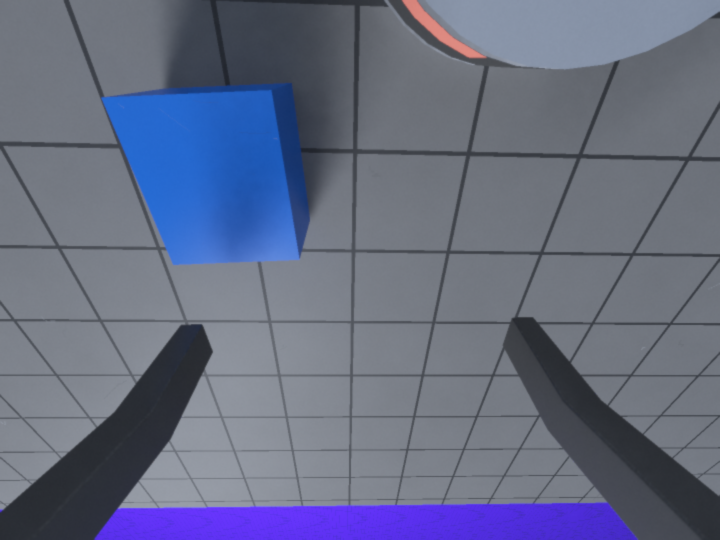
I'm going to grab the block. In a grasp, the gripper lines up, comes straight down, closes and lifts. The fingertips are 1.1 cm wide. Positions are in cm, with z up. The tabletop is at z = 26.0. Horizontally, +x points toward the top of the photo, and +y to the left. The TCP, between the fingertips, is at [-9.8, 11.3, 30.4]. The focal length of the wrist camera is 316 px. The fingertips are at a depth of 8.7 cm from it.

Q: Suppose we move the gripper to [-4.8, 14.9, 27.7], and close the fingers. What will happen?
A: It's held firmly, and lifts cleanly.

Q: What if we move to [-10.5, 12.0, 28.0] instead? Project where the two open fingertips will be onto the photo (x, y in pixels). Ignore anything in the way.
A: [218, 303] and [451, 298]

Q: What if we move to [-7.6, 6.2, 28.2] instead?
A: [389, 231] and [663, 225]
